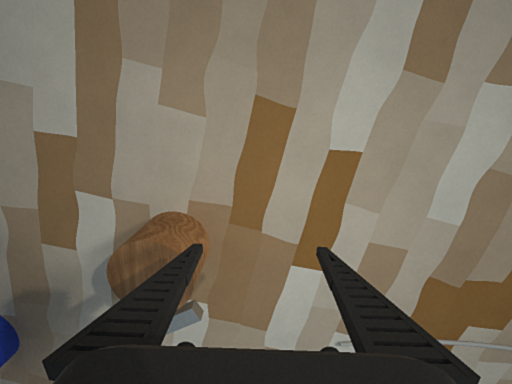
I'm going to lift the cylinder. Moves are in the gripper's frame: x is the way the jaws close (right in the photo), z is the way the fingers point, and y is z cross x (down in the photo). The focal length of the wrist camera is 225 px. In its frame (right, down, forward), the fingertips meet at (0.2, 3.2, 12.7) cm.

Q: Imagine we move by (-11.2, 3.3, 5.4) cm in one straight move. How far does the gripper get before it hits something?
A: About 7.9 cm
